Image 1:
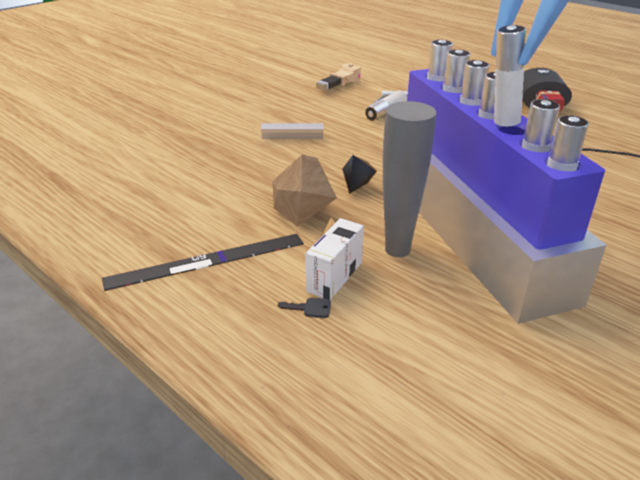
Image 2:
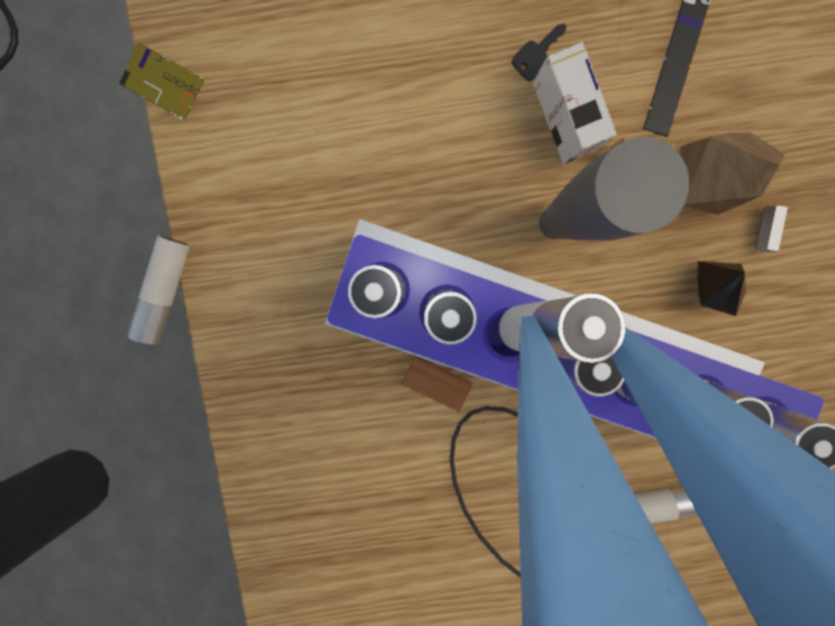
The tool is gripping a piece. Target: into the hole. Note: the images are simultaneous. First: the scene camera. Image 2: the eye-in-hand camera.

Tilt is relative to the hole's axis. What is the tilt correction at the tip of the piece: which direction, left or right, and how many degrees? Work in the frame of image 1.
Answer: Left, 7.6°
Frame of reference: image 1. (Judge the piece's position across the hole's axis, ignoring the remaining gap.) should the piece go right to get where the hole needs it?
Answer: yes
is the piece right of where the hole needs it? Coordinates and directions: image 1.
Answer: no
